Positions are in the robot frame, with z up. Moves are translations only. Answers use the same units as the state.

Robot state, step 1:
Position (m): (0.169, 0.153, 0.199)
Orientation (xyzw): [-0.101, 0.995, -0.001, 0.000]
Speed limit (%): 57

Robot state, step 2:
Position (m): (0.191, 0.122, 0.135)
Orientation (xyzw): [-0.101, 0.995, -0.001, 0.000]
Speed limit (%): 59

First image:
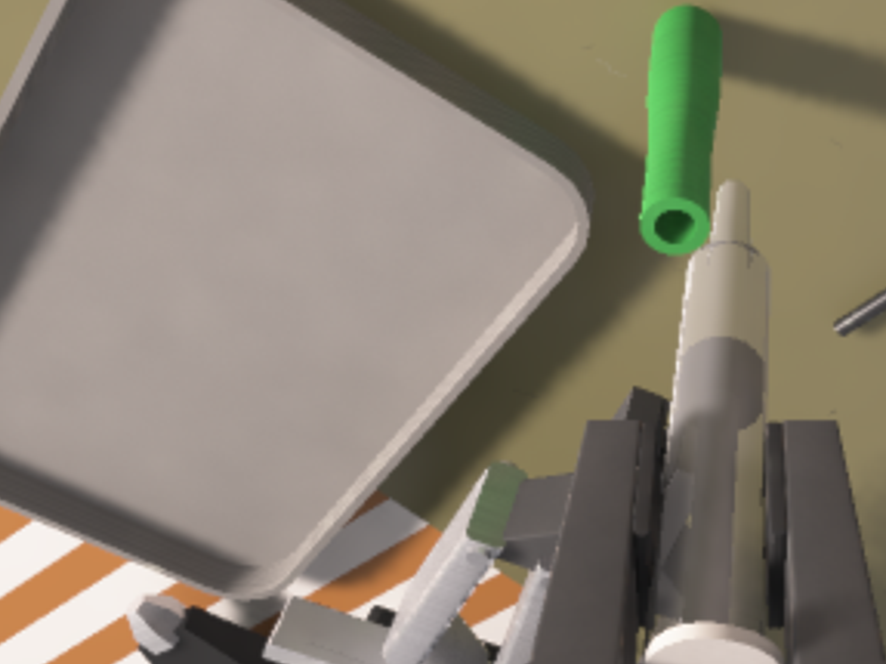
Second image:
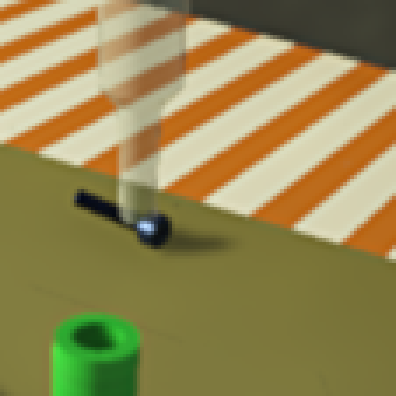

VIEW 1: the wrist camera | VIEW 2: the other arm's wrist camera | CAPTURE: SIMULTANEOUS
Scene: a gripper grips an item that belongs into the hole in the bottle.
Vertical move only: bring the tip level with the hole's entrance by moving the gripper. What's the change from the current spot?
(0.000, 0.000, -0.010)
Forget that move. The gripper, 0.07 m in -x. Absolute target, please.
(0.121, 0.122, 0.135)
